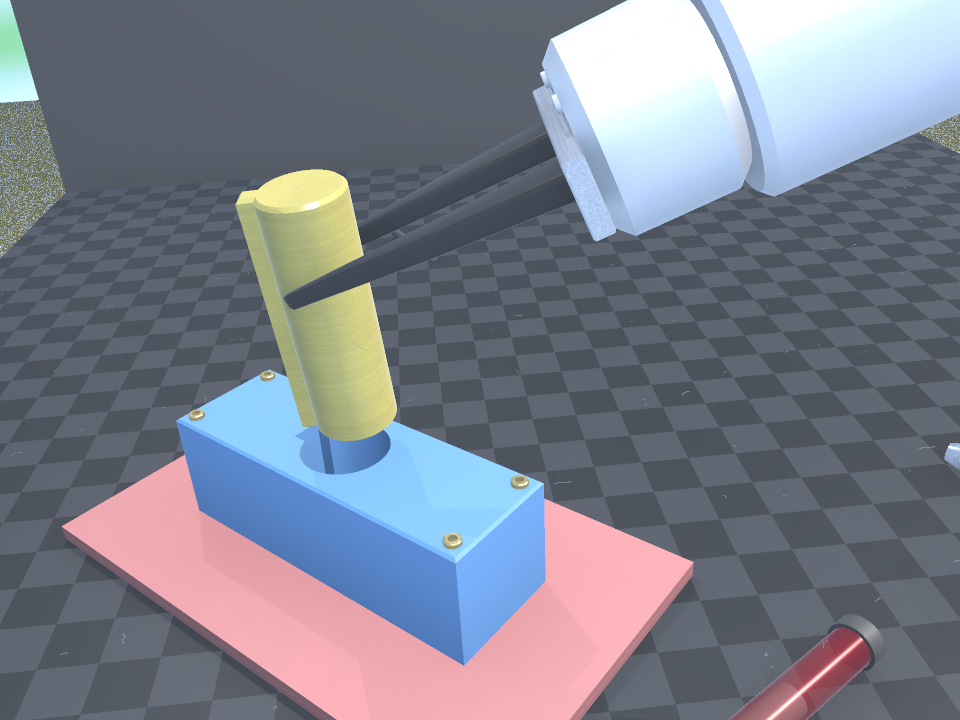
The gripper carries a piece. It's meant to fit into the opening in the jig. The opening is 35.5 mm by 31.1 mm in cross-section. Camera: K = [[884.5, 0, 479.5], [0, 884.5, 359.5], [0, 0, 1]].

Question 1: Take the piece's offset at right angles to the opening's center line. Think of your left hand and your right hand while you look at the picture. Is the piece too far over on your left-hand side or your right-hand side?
It's too far over on the right-hand side.
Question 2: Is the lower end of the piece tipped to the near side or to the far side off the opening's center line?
Far side
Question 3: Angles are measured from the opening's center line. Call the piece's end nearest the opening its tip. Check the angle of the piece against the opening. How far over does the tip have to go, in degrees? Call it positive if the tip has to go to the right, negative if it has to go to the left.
-5°
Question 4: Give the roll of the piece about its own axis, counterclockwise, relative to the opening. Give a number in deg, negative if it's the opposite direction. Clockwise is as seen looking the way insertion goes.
39
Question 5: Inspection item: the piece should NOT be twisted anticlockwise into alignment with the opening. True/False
True
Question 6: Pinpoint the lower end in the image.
(357, 417)
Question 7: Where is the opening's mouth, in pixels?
(345, 447)
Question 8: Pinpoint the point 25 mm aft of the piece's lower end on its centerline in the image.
(342, 357)
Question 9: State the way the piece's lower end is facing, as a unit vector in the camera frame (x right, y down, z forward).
[0.12, 0.81, 0.57]
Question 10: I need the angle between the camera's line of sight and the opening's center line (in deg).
56
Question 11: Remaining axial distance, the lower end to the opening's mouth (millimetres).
10.9 mm
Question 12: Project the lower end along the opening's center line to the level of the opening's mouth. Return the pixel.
(361, 443)
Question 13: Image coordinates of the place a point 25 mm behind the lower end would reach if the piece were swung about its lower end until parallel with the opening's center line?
(348, 352)
